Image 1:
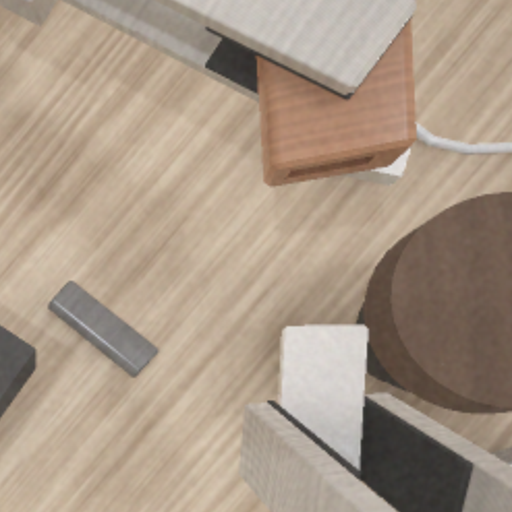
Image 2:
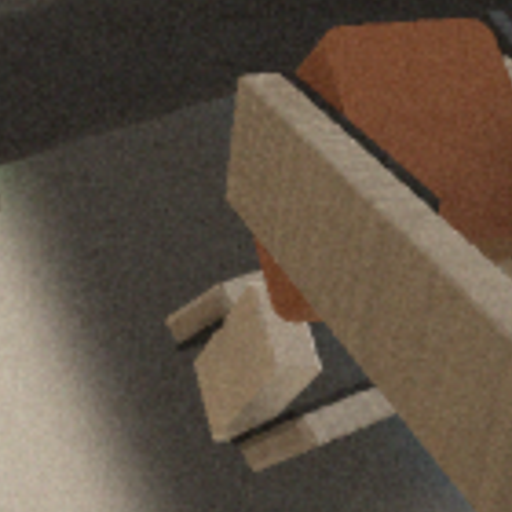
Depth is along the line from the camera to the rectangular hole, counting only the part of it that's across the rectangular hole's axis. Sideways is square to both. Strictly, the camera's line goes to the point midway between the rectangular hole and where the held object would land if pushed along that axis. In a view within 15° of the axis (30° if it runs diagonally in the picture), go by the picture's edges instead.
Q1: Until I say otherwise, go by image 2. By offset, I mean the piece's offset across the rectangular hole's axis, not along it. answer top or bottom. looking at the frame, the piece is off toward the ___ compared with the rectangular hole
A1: bottom

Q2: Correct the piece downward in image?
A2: No

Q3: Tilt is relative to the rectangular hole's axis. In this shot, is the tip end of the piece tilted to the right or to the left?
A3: It's tilted to the left.

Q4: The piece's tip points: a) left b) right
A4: a

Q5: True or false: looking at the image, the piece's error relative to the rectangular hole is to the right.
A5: True

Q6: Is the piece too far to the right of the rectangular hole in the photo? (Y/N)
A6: Y

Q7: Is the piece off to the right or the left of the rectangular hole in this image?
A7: The right

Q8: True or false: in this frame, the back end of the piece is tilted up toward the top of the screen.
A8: False
